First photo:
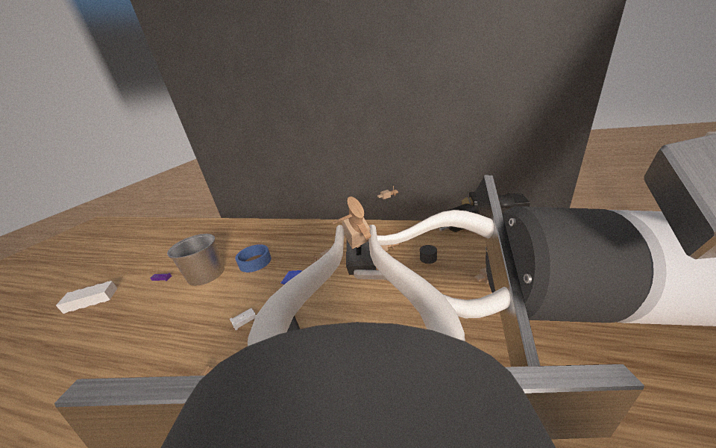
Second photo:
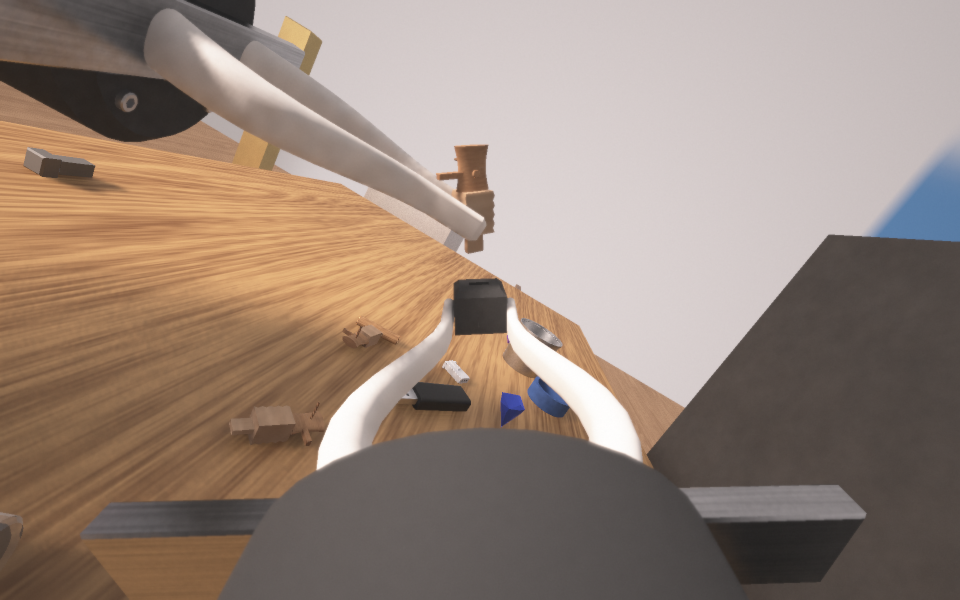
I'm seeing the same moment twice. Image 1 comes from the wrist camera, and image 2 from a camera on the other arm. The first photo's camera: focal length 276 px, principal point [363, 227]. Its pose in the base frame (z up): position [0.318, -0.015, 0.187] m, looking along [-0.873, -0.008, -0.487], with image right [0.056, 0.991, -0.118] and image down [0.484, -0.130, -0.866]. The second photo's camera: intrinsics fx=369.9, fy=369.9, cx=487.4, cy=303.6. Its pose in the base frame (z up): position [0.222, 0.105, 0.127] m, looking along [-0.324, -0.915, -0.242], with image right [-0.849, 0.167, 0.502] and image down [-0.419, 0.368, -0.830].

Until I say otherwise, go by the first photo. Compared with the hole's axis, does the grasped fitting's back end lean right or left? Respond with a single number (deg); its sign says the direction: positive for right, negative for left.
5

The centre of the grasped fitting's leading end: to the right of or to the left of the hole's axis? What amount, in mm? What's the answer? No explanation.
0.6 mm left

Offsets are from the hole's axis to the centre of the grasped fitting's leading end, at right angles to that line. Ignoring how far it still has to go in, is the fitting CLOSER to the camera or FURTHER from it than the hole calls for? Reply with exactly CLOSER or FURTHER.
CLOSER

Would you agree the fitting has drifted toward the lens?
Yes

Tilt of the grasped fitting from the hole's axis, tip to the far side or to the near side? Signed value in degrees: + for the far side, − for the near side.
1

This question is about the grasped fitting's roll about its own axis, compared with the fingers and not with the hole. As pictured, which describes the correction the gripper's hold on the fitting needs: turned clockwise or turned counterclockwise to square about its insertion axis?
It needs to be turned clockwise.

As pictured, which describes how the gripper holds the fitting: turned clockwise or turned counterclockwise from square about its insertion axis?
It's held turned counterclockwise from square.

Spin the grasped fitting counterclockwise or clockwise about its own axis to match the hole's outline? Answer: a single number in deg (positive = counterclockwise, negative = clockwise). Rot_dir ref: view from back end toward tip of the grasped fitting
-27

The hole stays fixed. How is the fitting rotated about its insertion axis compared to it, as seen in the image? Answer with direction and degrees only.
counterclockwise 27 degrees

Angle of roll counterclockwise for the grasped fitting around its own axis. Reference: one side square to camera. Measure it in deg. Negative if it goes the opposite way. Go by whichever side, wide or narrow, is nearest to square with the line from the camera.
27
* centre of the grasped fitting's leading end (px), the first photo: [356, 242]
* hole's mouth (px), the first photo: [358, 249]
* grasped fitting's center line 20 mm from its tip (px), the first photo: [355, 223]
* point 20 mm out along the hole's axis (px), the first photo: [355, 233]
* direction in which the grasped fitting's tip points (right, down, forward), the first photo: [-0.02, 0.49, 0.87]
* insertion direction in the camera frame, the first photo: [0.07, 0.49, 0.87]
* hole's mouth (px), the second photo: [478, 283]
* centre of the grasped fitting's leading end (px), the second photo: [474, 251]
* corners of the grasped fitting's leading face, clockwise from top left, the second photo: [464, 252], [480, 249], [483, 250], [467, 254]
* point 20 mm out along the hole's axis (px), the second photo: [477, 228]
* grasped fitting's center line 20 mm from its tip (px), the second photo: [472, 193]
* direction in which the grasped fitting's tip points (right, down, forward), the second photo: [0.01, 0.89, 0.46]
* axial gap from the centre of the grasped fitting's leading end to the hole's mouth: 11.8 mm
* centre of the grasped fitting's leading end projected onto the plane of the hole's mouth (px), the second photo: [474, 283]
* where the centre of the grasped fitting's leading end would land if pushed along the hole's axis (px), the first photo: [358, 251]
